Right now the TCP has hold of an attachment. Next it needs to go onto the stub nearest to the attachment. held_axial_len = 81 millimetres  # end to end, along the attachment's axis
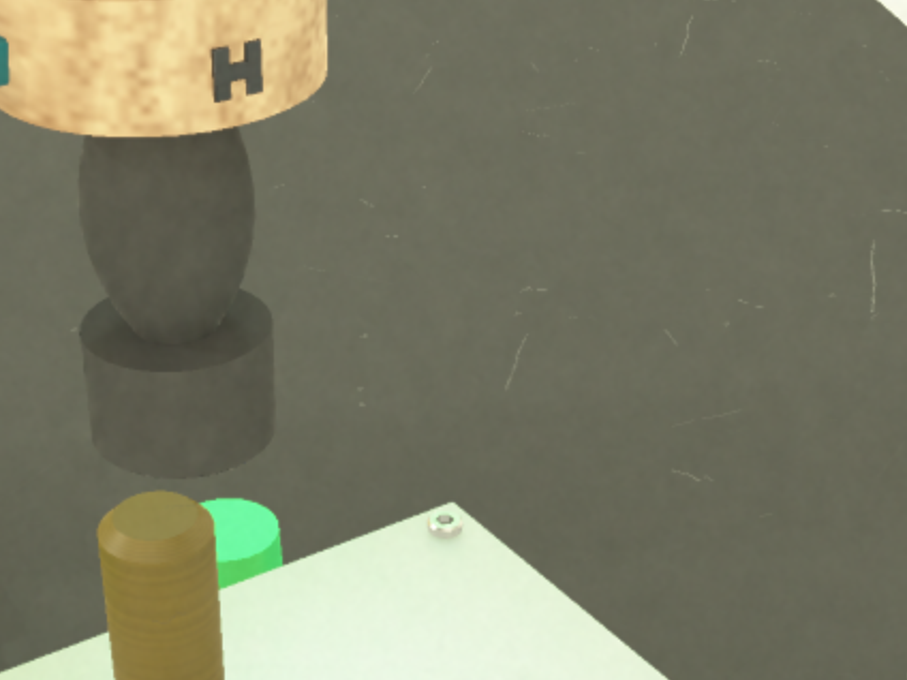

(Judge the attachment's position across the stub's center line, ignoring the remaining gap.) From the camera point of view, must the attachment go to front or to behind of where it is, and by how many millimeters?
To behind, 6.5 mm

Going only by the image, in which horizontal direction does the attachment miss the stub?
Rightward

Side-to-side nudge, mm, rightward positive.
-4.4 mm
